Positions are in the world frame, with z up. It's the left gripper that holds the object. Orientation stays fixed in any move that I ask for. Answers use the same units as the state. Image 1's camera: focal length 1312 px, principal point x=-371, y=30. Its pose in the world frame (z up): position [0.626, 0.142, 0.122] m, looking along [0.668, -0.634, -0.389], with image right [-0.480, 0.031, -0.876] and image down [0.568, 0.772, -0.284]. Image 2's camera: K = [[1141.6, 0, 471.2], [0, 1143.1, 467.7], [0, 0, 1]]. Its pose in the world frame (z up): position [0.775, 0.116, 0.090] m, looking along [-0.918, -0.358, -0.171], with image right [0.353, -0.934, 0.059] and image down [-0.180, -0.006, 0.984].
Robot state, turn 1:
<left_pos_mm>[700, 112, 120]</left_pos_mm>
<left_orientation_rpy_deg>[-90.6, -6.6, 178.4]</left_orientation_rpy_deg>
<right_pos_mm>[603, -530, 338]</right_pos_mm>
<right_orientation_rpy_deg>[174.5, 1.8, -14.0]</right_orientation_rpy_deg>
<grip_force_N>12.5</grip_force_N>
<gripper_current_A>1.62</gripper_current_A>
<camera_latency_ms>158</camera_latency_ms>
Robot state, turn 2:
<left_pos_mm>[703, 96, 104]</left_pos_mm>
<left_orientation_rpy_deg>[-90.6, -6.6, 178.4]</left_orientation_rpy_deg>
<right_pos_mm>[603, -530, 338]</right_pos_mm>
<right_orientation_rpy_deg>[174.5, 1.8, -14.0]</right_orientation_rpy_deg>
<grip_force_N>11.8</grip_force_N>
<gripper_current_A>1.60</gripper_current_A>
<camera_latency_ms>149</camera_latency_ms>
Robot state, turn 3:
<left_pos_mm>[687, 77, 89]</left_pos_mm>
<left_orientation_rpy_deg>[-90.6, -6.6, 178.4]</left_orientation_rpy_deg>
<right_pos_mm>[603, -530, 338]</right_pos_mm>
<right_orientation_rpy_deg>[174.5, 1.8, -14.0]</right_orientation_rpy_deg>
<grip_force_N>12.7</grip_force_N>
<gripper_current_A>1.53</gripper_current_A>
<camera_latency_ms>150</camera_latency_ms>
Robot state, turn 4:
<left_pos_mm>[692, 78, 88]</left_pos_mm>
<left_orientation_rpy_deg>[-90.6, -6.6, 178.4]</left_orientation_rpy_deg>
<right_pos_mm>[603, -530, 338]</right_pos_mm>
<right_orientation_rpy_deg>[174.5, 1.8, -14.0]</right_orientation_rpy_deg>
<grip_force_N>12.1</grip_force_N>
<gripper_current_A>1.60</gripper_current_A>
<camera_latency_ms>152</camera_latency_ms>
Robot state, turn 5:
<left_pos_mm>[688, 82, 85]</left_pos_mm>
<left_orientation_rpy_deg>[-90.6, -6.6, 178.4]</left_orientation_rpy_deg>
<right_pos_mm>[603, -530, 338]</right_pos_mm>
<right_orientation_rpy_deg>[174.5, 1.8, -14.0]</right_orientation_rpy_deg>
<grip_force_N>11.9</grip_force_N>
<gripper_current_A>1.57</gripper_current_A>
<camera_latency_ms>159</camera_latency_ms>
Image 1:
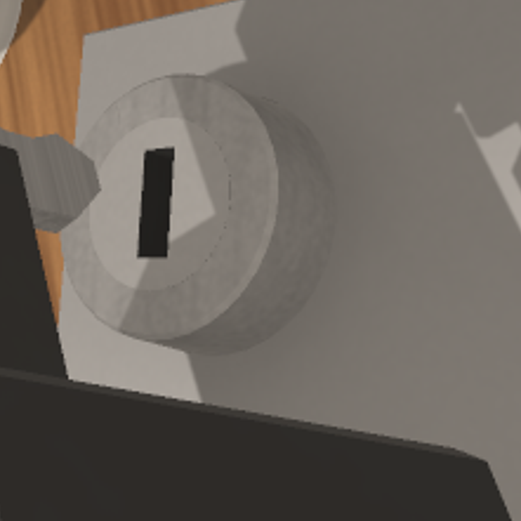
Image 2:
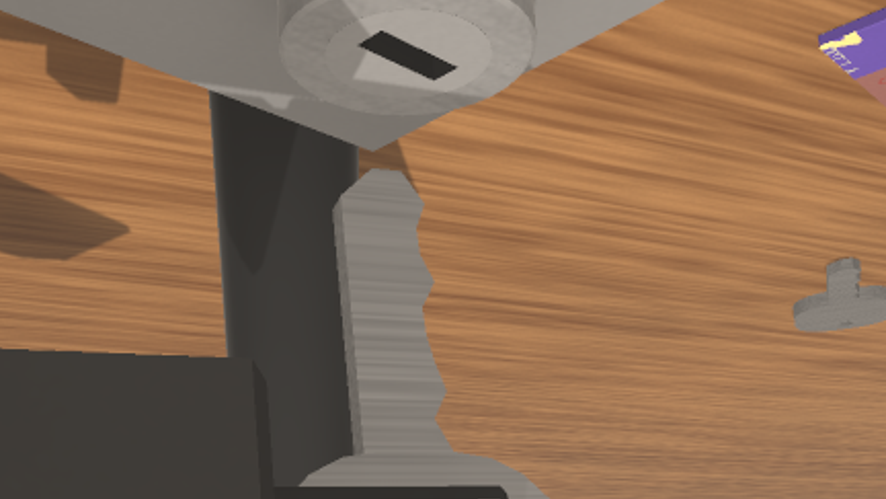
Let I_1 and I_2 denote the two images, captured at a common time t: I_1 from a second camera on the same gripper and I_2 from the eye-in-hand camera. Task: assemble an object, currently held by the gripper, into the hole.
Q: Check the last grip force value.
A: 11.9 N
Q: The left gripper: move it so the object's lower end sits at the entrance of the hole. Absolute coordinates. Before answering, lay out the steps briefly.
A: Now at [688, 82, 85]
Move by [2, -2, -11]
x: 688 + 2 = 690
y: 82 - 2 = 80
z: 85 - 11 = 74
Final answer: [690, 80, 74]
